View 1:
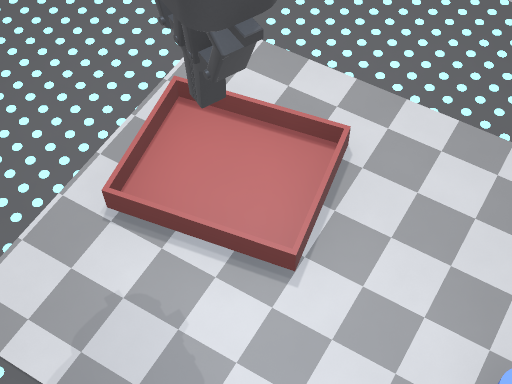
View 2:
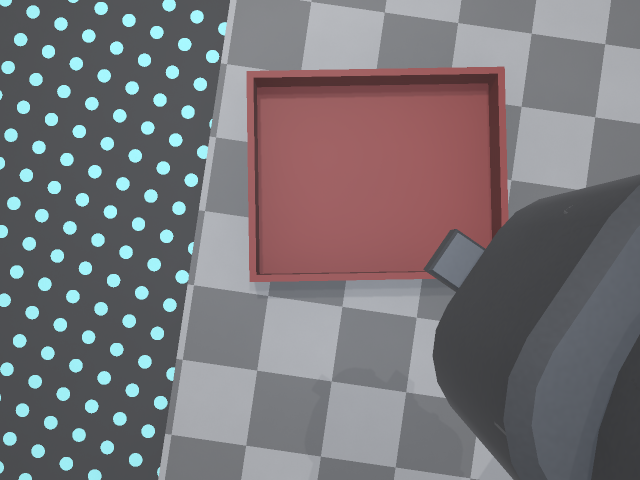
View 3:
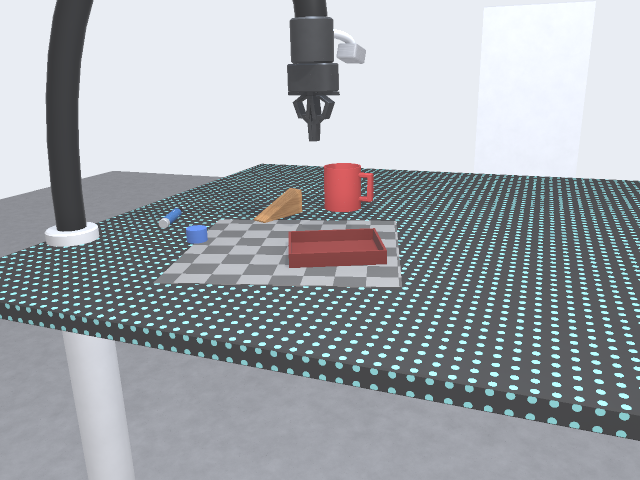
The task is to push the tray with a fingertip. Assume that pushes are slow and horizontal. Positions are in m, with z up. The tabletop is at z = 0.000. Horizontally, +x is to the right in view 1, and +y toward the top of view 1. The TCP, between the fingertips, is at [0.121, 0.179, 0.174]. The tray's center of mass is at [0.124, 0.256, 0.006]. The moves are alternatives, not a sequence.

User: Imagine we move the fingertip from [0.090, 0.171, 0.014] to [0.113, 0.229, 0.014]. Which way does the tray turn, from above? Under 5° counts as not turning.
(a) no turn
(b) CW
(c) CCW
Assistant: a

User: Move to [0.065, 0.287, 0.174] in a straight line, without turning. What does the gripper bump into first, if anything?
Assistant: Nothing

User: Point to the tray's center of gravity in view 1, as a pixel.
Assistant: [230, 170]
